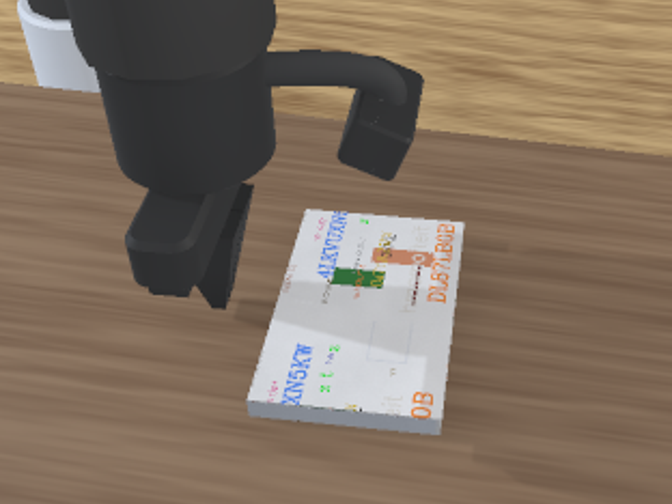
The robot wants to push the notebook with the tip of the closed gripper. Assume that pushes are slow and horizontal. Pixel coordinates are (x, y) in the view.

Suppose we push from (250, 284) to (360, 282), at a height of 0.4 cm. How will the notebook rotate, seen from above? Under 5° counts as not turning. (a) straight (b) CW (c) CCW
b
